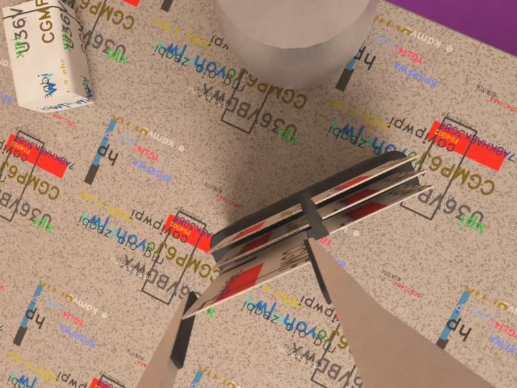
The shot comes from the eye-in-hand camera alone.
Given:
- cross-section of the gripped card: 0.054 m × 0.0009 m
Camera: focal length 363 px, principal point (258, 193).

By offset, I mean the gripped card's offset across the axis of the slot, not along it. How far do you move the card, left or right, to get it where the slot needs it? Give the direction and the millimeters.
4 mm right

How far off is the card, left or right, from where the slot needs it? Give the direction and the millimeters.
4 mm left

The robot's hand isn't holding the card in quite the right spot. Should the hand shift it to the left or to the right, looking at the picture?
It should shift it to the right.

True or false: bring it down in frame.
False
